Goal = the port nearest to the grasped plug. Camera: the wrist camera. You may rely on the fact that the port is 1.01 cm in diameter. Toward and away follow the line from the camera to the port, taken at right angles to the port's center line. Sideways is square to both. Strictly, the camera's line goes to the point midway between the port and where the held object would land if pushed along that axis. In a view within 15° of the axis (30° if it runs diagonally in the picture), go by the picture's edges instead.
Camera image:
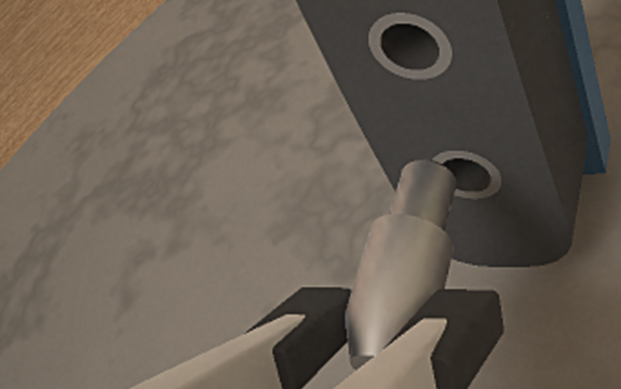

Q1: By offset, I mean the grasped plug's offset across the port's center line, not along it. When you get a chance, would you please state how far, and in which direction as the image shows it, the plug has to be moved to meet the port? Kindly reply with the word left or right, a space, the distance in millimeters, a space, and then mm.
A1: right 6 mm
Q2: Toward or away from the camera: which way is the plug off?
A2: Toward the camera
